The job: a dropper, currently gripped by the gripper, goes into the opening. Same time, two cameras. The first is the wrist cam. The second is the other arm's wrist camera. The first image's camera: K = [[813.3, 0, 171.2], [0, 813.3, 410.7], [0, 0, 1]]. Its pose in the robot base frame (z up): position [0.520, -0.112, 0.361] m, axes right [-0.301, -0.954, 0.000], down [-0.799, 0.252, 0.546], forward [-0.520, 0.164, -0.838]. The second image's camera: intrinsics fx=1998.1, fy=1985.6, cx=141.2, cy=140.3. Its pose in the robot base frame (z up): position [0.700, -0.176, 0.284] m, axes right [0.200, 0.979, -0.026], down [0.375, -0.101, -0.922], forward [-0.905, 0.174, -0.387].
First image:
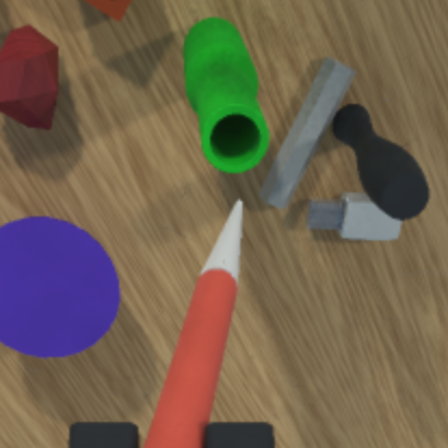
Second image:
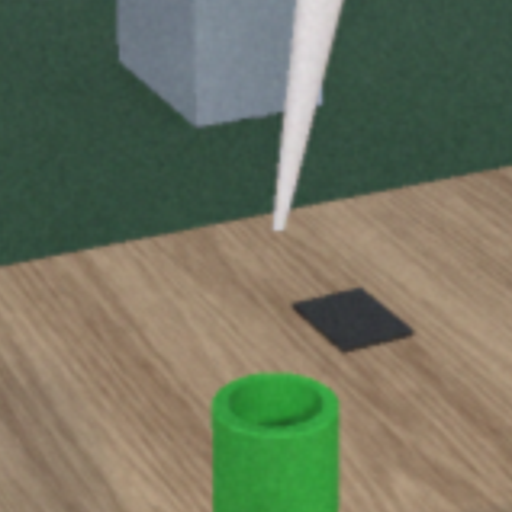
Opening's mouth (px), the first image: (235, 139)
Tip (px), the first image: (239, 203)
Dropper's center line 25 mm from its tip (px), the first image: (229, 240)
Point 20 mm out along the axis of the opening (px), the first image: (240, 161)
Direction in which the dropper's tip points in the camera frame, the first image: [0.16, -0.54, 0.83]
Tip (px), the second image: (278, 228)
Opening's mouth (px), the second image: (275, 402)
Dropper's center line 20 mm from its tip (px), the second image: (301, 101)
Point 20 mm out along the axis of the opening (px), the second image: (275, 277)
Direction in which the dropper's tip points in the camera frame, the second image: [-0.13, 0.91, 0.40]
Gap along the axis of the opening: 23 mm
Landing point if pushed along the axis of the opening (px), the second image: (278, 369)
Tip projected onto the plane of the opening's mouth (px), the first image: (233, 175)
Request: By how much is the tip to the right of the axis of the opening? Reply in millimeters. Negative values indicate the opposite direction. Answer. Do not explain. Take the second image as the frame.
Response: 0
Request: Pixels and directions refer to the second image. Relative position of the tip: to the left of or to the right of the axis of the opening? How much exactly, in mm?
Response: 0 mm
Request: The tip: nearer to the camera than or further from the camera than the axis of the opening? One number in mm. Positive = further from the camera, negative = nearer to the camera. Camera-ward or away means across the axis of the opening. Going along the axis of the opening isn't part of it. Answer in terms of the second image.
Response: 10
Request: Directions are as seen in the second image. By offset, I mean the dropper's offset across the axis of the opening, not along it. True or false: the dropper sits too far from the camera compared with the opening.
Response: True
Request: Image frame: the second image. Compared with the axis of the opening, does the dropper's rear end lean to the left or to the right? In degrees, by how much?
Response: Right, 9°
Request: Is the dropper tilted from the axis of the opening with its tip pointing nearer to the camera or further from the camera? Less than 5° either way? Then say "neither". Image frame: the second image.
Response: neither
